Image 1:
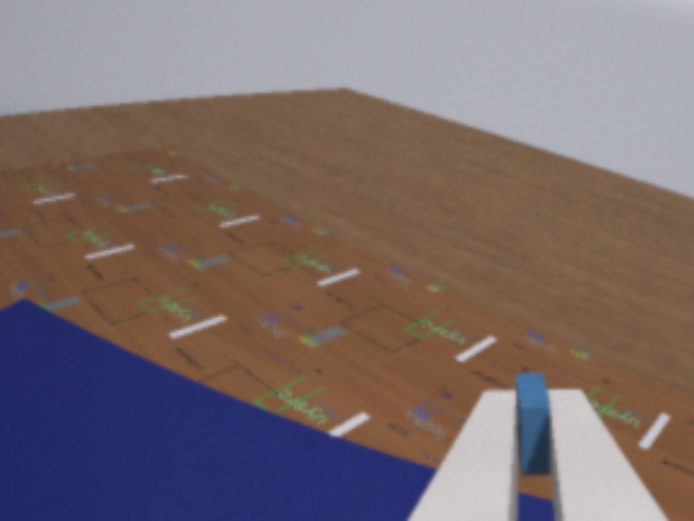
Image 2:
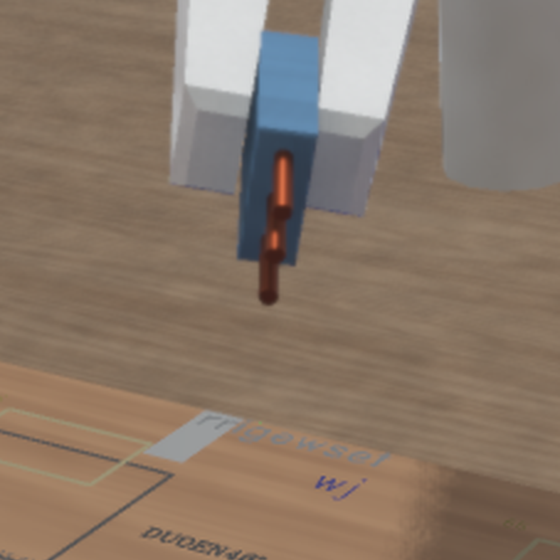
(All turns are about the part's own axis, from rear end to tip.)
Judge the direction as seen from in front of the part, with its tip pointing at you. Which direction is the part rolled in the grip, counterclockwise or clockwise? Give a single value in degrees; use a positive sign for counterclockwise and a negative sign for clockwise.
1.0
